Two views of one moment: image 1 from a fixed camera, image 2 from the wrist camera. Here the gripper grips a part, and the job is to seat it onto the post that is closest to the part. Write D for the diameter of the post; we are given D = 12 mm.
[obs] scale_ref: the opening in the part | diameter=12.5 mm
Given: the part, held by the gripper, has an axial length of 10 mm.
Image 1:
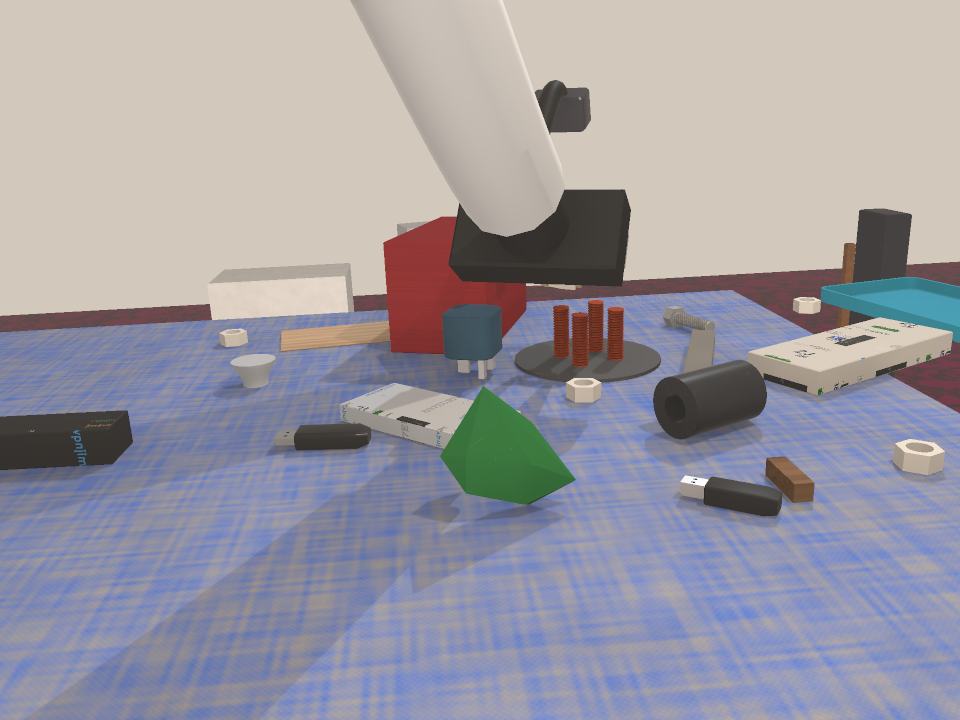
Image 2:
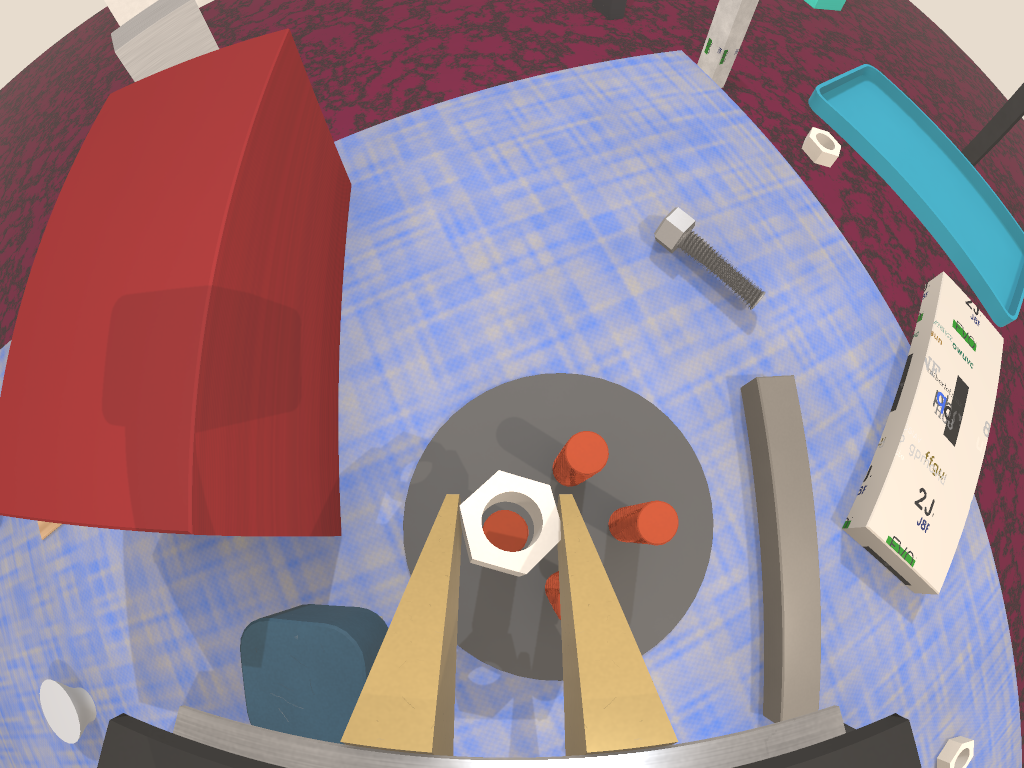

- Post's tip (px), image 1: [561, 306]
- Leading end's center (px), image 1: [561, 287]
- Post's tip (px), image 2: [505, 533]
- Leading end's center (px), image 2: [506, 528]
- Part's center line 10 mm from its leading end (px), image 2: [512, 521]
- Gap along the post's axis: 13.9 mm
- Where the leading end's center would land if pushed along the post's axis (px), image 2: [506, 528]
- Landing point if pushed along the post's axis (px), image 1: [562, 306]
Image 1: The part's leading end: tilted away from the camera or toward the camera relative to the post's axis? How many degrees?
Toward, 7°
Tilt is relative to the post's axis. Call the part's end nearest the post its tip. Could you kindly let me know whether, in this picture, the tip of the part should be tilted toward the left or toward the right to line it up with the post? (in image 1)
The tip should be tilted toward the right.
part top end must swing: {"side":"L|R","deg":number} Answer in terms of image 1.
{"side":"L","deg":9}
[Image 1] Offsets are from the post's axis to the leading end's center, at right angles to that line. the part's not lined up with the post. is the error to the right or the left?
to the right
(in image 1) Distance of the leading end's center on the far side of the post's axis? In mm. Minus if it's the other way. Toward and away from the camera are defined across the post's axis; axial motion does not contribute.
1.0
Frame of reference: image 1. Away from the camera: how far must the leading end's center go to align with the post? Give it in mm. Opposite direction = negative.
-1.0
